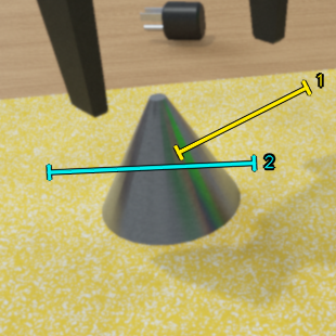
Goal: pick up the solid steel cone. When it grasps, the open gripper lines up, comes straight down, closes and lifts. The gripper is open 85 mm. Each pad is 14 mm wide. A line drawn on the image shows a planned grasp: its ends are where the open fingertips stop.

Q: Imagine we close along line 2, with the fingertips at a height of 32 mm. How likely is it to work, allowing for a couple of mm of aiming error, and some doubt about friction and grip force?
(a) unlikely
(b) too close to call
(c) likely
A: a
